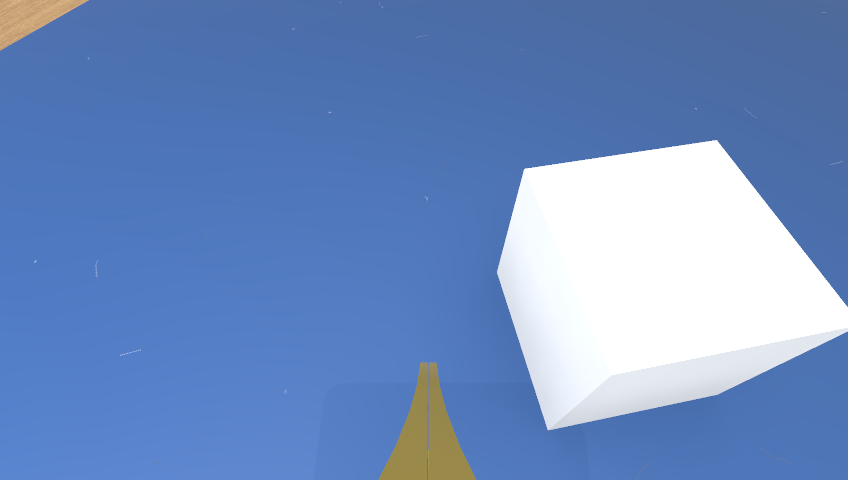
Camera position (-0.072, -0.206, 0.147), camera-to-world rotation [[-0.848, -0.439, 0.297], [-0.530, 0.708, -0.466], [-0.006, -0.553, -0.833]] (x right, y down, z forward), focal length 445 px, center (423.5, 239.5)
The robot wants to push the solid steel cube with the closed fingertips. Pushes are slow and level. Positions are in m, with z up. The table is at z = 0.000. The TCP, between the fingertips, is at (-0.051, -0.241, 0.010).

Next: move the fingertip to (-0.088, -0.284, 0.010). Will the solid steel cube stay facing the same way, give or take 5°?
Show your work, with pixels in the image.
The push goes from (428, 373) to (594, 321).
In the image, it goes mostly right.
The center of mass is at (628, 291). Projected to the push's height, it's at (608, 316).
The push's line passes through the center of mass.
Pushing right, through the center of mass, slides it with almost no turn.
Answer: Yes.

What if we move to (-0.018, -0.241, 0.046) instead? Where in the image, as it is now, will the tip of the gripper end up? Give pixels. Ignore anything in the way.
(321, 266)

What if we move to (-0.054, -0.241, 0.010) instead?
(437, 379)

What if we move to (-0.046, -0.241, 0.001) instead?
(416, 375)

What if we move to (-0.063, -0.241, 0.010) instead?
(463, 395)
